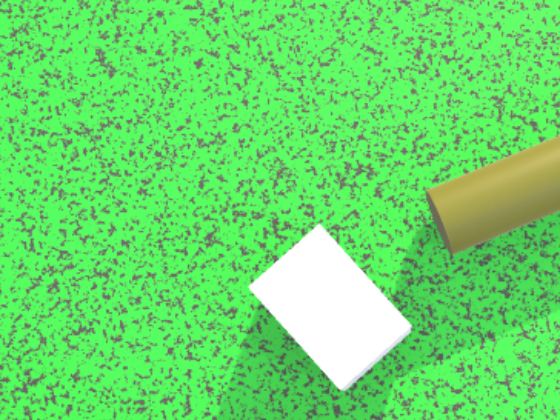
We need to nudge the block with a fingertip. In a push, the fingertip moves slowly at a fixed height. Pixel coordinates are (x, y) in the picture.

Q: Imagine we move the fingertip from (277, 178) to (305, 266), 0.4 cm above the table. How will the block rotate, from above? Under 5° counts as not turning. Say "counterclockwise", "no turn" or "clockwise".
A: no turn
